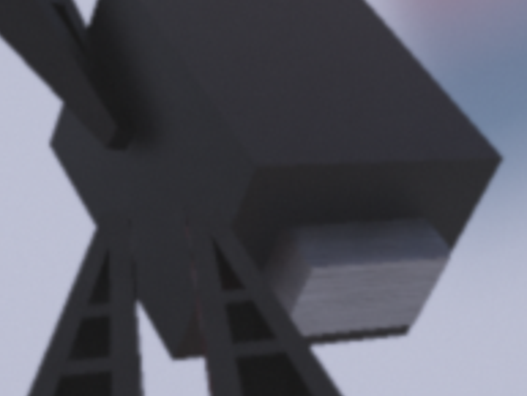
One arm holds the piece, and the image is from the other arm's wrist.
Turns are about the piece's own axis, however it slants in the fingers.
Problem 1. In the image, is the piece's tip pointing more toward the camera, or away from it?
toward

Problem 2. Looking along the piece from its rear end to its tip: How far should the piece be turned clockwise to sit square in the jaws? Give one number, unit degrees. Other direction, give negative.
-8

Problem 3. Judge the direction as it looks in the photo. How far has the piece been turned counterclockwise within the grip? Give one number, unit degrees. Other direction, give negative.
8
